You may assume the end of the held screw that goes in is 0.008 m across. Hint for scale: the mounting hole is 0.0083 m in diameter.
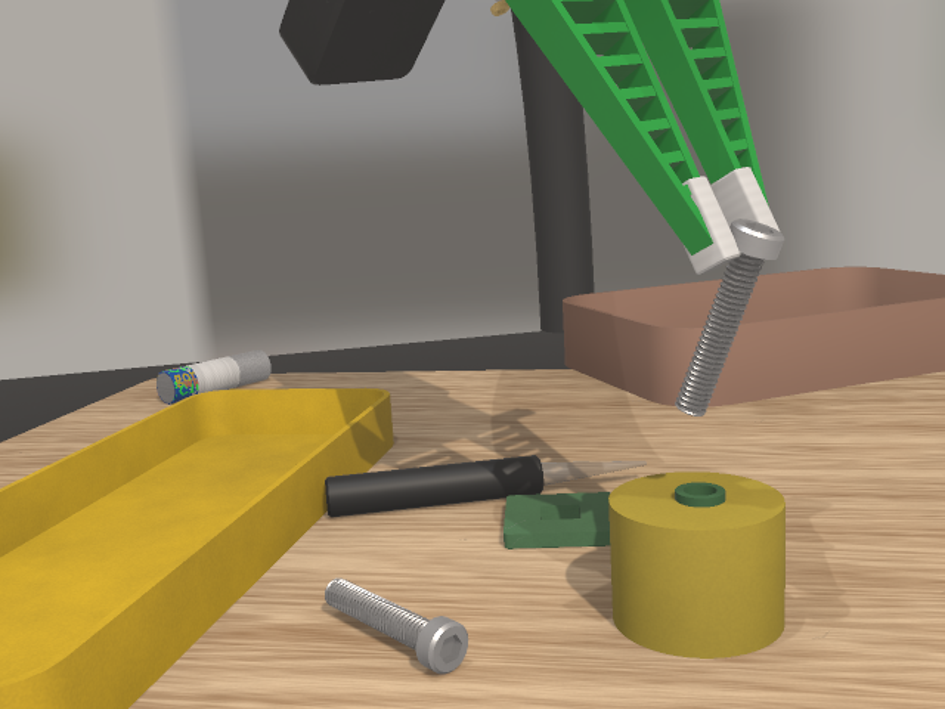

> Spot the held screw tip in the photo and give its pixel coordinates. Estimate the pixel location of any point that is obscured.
(689, 409)
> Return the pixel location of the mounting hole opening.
(700, 490)
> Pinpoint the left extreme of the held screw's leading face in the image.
(674, 404)
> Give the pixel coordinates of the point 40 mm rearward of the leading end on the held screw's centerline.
(747, 259)
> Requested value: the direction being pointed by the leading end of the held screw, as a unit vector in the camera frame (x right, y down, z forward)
[-0.24, 0.89, 0.39]
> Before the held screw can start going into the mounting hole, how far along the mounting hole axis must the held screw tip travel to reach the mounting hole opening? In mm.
21 mm
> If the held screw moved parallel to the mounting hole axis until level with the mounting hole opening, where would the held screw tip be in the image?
(691, 489)
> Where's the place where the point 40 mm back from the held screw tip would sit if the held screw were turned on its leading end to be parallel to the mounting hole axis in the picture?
(686, 246)
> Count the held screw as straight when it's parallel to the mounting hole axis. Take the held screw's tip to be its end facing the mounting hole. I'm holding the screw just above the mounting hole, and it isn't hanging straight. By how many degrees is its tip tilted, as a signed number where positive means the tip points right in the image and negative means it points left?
-19.8°
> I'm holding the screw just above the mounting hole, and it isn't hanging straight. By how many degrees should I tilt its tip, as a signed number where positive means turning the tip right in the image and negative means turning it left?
19.8°
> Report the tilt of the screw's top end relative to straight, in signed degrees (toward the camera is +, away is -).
+9.1°
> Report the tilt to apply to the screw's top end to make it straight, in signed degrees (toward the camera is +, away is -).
-9.1°
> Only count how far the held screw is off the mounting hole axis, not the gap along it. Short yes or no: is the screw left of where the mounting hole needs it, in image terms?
Yes
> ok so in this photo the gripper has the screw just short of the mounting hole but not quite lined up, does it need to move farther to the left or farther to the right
farther to the right
